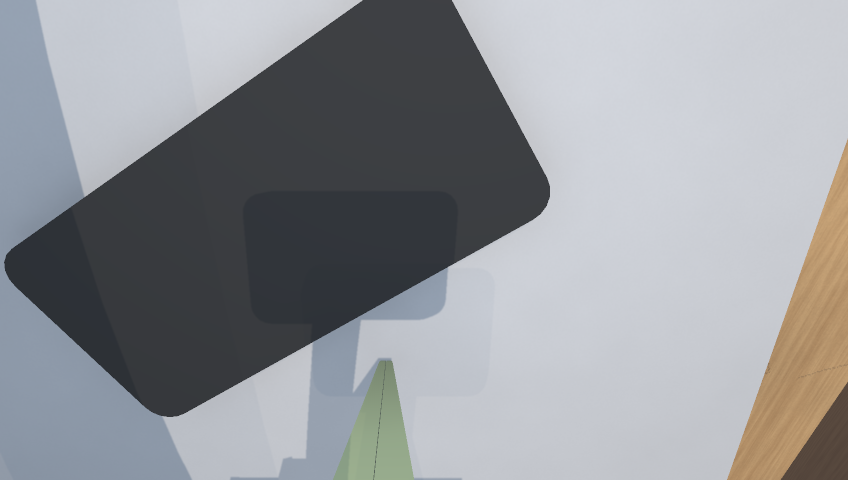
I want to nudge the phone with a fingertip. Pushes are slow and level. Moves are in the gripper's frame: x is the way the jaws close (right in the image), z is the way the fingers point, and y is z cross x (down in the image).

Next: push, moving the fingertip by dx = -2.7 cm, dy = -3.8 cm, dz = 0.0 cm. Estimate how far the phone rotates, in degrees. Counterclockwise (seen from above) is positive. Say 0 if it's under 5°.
0

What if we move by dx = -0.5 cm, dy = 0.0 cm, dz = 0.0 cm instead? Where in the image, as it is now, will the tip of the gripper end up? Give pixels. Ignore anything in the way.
(371, 368)
